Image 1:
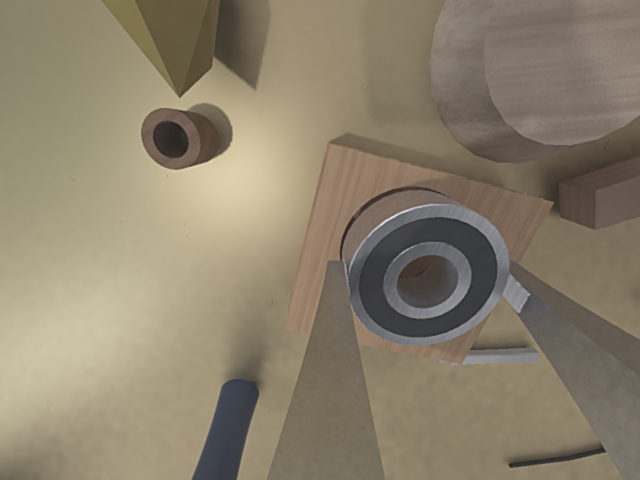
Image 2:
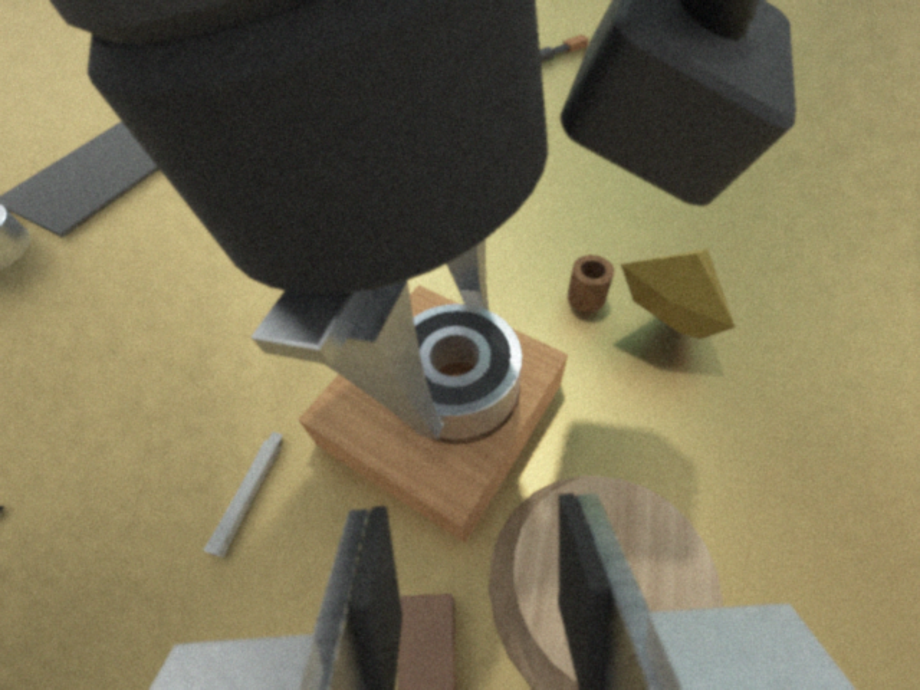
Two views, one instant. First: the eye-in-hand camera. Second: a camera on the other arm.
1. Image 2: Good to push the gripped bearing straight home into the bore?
Yes. It's lined up and straight, so push it straight in.
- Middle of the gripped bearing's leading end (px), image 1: [408, 256]
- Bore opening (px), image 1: [404, 251]
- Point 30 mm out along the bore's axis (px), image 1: [438, 297]
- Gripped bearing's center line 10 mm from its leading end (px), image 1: [417, 269]
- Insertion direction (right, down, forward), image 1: [0.00, -0.37, 0.93]
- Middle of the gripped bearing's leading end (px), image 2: [457, 381]
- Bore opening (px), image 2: [458, 387]
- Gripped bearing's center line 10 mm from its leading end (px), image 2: [456, 367]
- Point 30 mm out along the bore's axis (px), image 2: [453, 341]
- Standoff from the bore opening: 4 mm
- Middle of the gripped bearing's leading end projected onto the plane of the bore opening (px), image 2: [458, 387]
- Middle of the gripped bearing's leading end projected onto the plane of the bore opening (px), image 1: [404, 251]
